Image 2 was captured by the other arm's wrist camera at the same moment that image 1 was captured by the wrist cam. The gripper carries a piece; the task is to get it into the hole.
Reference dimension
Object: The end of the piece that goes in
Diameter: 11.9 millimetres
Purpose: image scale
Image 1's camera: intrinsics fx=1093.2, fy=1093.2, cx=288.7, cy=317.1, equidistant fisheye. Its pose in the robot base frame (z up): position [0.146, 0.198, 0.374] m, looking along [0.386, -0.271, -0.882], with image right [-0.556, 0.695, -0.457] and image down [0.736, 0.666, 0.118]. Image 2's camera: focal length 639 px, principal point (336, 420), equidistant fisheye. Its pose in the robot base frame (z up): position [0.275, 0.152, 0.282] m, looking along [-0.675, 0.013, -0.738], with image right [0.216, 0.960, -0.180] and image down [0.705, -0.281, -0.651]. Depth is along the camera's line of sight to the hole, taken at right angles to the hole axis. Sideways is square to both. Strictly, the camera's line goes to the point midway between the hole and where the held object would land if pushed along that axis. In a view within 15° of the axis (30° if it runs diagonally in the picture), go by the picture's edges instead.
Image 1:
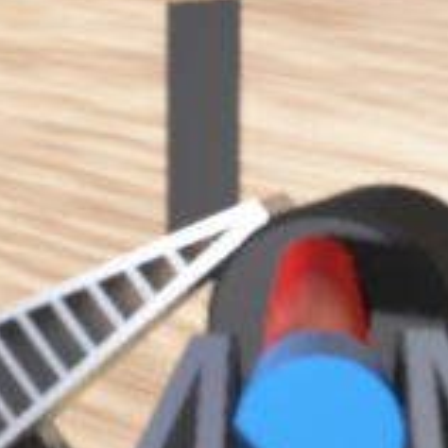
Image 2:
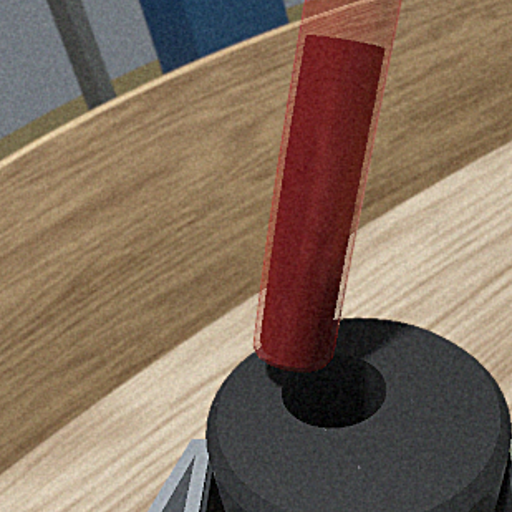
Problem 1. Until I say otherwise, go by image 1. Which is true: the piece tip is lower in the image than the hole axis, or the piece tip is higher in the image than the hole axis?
Higher
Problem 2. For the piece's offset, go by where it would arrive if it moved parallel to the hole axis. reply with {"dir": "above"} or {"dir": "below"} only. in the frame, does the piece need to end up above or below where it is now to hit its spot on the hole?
{"dir": "below"}
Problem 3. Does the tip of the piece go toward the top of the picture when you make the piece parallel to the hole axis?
No
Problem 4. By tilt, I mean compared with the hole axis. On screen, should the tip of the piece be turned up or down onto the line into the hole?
down
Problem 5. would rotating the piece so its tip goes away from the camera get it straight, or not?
no
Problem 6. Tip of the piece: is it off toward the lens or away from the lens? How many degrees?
Away from the lens, 17°
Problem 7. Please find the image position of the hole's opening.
(326, 313)
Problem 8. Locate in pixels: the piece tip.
(315, 272)
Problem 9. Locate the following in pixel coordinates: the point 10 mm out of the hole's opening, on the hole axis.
(305, 327)
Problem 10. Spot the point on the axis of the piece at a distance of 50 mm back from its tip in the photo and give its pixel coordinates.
(316, 349)
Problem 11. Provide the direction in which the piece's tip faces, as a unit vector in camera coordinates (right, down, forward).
[0.02, -0.21, 0.98]
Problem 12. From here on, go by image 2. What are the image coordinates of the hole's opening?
(333, 389)
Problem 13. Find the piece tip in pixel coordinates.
(292, 354)
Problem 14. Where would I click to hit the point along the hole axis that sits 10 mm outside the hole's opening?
(330, 335)
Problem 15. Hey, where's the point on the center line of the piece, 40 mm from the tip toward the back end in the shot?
(339, 76)
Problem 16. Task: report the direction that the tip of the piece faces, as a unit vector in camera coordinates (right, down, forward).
[-0.17, 0.84, 0.51]
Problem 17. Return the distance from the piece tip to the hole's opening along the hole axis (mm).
3.3 mm
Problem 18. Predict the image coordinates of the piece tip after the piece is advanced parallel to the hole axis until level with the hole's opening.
(294, 371)
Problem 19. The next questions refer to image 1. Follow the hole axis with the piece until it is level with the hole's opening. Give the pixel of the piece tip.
(322, 268)
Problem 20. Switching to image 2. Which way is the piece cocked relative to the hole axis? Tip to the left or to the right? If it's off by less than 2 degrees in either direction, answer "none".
Left
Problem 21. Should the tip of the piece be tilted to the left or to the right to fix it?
The tip should be tilted to the right.
